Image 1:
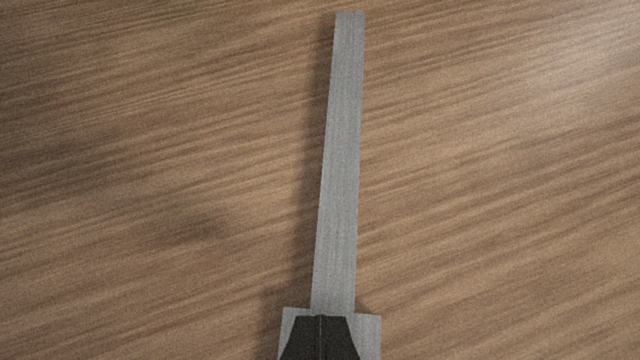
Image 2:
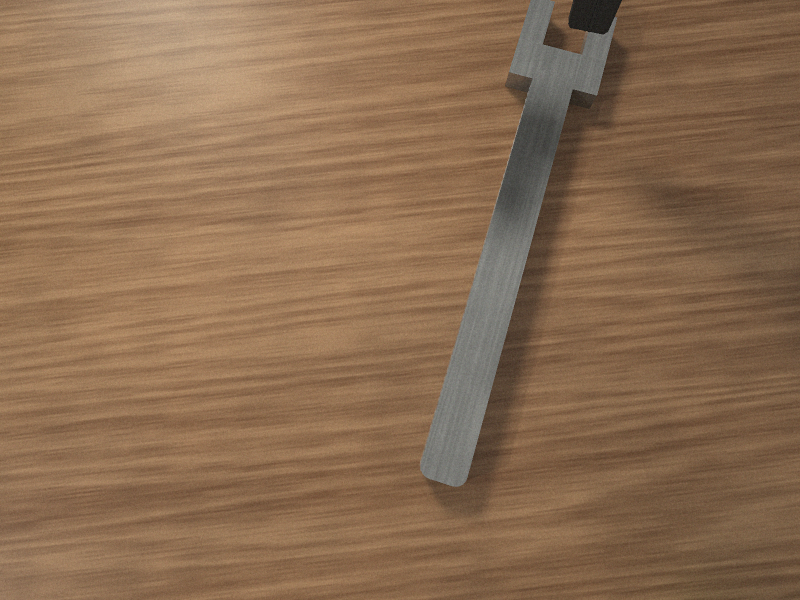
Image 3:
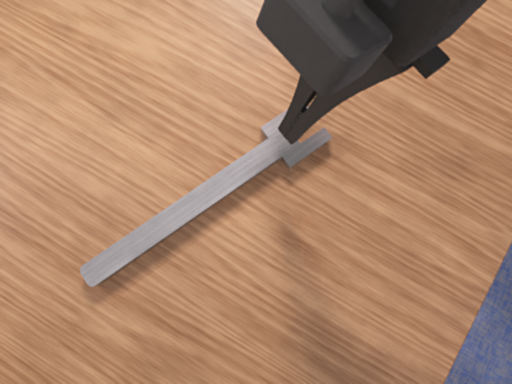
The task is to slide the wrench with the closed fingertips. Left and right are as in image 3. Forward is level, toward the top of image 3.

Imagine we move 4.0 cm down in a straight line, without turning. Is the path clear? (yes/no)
no
